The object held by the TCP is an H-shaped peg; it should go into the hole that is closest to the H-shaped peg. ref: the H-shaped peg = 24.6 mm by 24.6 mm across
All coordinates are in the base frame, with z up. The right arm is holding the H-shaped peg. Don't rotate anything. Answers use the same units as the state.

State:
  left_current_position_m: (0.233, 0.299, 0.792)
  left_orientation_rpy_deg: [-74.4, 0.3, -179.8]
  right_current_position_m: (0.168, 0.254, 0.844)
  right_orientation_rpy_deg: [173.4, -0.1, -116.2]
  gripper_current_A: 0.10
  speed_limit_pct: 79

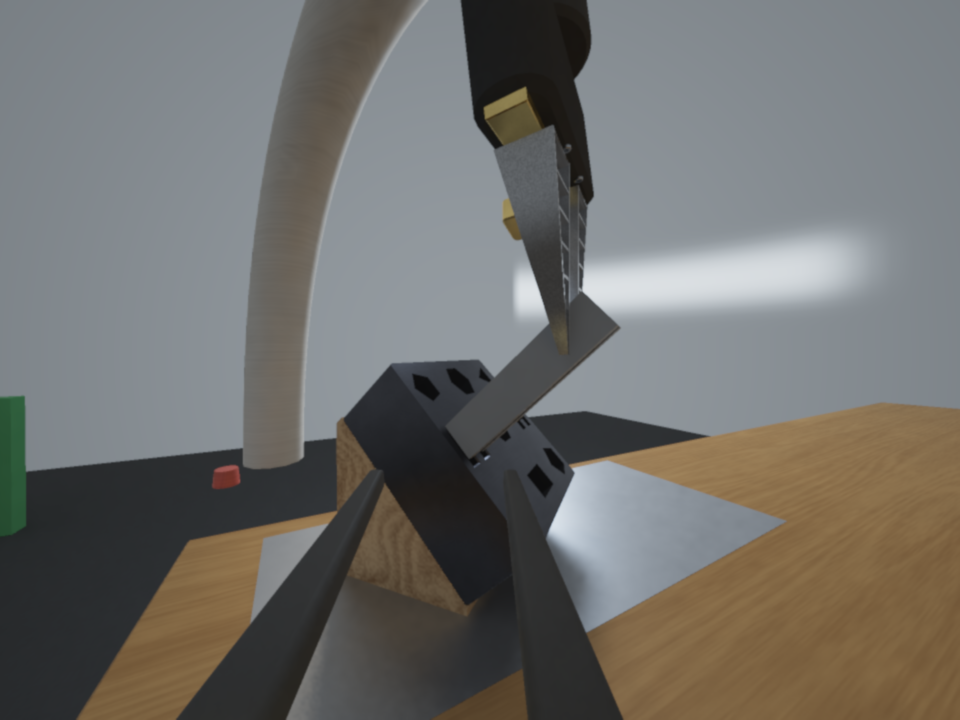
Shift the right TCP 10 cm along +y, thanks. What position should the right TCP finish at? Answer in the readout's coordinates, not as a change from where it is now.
(0.168, 0.354, 0.844)

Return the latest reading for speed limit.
79%
